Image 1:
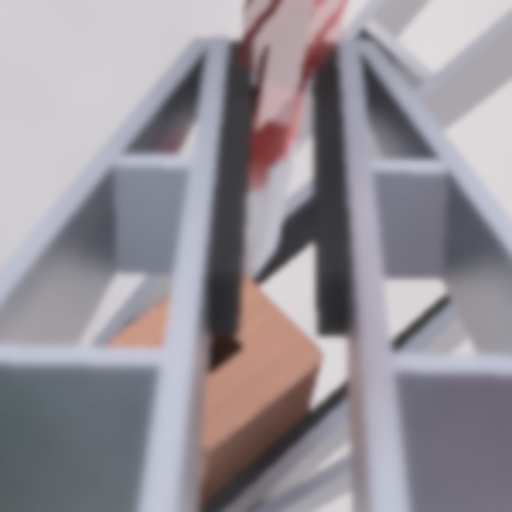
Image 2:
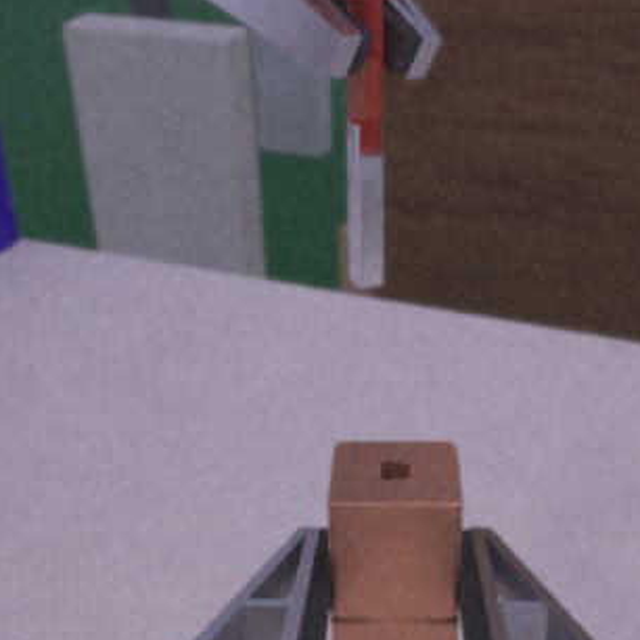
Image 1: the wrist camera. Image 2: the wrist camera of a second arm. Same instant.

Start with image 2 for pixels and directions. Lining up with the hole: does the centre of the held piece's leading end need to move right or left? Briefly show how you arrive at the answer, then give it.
Tip at [366, 281], hole at [395, 470]
Gap along the axis ≈ 23.8 mm
Pushed straight in, it lands at [368, 465]
Its miss has a component of 27.1 px left
Scale that way ≈ 8.0 px/mm
Offset = 27.1 / 8.0 = 3.4 mm
=> right
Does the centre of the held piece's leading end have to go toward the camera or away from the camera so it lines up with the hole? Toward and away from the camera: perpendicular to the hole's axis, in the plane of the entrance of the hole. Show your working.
Image 2: tip at [366, 281], hole at [395, 470]
Image 1: tip at [251, 254], hole at [215, 349]
Let g be the gap along the axis, d the offset away from image 2's camera, and s the offset to the right in image 2
s ≈ -3.4 mm
In image 2 it looks 21.8 mm out along the axis: 0.89 g + 0.45 d + 0.01 s = 21.8
In image 1 it looks 8.9 mm out along the axis: 0.49 g - 0.67 d + 0.55 s = 8.9
Solving: g = 23.8 mm, d = 1.4 mm
=> toward
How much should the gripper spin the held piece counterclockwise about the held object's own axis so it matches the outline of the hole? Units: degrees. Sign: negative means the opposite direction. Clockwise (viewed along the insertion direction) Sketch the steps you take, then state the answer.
Across its tip, its midline runs from [353, 283] to [379, 280]
Matched to the hole, that would run from [353, 281] to [380, 281]
So it's rolled about 16° counterclockwise
=> -16
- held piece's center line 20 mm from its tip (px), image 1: [274, 127]
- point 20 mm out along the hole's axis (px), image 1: [233, 244]
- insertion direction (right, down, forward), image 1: [-0.11, 0.67, 0.73]
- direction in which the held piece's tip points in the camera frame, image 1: [-0.11, 0.67, 0.73]
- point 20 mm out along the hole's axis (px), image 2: [395, 316]
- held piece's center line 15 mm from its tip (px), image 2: [365, 149]
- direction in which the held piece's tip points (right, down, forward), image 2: [0.01, 0.90, 0.44]
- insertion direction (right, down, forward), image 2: [0.01, 0.90, 0.44]
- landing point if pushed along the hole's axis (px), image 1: [228, 379]
